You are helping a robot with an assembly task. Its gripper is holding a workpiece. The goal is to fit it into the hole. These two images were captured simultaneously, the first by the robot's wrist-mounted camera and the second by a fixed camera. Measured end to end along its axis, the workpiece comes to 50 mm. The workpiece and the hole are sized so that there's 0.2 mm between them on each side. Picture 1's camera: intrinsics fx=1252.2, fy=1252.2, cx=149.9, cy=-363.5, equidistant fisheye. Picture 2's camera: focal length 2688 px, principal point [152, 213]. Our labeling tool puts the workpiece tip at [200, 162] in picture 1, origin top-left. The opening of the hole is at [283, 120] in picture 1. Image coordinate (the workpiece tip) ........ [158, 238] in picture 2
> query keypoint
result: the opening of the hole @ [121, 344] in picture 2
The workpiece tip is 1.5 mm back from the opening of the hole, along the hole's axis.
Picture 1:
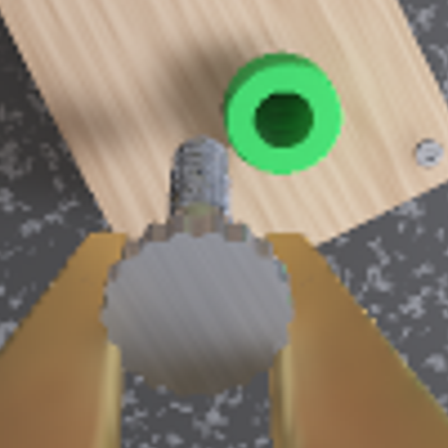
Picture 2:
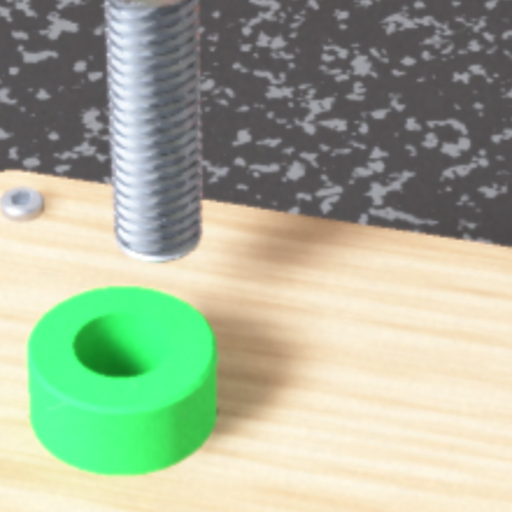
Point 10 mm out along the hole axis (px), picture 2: [119, 255]

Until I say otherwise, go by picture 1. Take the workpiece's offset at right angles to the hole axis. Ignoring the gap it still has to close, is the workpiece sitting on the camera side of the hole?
No

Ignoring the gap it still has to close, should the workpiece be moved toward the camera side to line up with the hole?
Yes

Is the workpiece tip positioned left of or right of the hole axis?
Left
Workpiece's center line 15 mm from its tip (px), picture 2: [154, 98]
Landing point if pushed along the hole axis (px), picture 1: [200, 159]
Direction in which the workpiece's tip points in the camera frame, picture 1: [0.04, 0.10, 0.99]
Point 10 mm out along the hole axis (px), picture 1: [290, 138]

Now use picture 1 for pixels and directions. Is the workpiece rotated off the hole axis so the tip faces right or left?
Right

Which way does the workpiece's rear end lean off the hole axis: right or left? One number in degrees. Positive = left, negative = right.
2

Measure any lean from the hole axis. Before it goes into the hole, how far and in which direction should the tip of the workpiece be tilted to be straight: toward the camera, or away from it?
2° away from the camera
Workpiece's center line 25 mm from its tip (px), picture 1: [199, 227]
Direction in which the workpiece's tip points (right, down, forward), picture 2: [0.02, 0.80, 0.60]
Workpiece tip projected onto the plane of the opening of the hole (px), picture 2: [158, 251]
